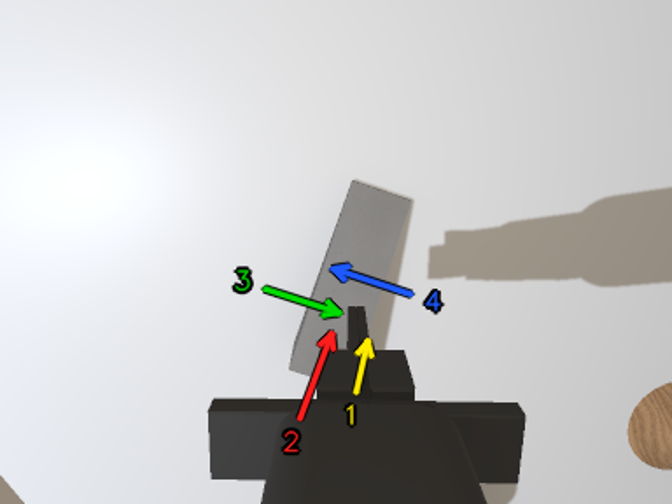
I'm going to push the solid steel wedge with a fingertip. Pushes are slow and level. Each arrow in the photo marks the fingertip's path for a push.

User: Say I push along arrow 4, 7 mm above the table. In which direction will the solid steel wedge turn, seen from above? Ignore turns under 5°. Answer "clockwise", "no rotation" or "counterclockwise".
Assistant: counterclockwise
